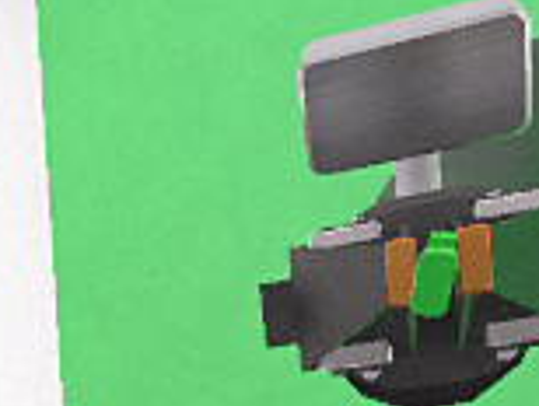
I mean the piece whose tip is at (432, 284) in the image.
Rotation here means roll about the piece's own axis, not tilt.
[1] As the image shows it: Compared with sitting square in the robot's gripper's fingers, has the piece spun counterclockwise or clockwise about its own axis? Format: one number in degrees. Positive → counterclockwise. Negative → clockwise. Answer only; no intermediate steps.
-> -16
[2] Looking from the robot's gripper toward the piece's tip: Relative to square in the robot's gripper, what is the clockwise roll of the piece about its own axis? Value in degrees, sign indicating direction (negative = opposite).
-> -16
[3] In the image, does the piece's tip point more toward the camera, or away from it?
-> toward
